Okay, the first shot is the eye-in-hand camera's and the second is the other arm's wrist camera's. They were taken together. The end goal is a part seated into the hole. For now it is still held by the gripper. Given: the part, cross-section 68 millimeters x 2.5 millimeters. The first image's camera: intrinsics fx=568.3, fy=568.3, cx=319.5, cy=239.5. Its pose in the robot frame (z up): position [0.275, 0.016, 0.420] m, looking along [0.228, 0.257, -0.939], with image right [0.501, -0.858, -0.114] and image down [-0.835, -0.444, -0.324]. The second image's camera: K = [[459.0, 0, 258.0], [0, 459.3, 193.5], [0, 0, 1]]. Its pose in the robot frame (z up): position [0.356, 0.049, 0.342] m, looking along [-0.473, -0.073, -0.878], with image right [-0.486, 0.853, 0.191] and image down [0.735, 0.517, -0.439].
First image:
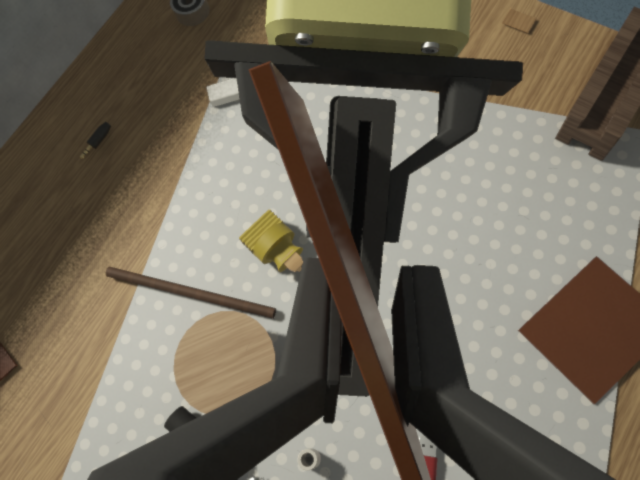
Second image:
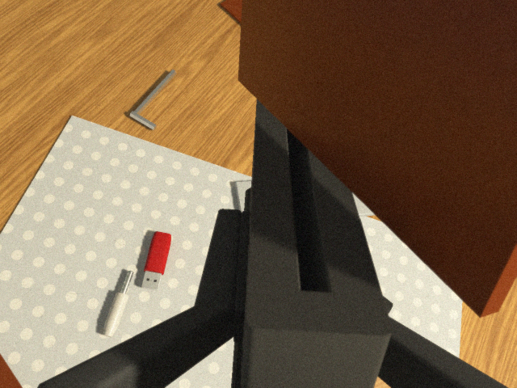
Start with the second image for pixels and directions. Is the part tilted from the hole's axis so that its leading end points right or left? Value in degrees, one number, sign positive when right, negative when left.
-1

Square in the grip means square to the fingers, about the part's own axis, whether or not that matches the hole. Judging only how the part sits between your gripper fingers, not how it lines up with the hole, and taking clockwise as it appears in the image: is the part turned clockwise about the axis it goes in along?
No

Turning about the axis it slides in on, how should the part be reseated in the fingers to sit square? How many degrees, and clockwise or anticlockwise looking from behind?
24 degrees clockwise

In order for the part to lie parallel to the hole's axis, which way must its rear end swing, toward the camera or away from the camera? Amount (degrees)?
away, 1°

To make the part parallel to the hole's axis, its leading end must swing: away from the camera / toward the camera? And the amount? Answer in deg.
toward, 1°

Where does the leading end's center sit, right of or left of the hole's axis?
right

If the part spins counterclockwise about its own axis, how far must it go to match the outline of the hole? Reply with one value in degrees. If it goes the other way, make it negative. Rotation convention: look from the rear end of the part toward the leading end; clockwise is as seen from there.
-24

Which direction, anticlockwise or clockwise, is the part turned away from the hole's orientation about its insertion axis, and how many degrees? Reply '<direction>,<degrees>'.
anticlockwise,24

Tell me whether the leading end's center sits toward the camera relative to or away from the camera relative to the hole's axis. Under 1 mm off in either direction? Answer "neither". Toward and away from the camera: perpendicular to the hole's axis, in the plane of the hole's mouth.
toward
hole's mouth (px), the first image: [355, 255]
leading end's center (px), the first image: [344, 230]
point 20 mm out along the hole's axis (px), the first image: [360, 275]
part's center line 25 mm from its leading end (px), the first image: [348, 250]
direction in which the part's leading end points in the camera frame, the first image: [0.01, -0.19, 0.98]
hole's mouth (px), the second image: [297, 146]
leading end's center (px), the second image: [322, 156]
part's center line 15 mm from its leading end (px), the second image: [338, 60]
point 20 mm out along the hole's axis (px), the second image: [311, 24]
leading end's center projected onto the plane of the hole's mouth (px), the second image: [320, 167]
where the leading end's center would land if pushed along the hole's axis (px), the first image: [344, 228]

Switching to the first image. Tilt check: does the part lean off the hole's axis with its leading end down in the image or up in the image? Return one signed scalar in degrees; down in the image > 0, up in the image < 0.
1

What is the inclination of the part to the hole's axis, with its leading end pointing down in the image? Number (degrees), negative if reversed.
1
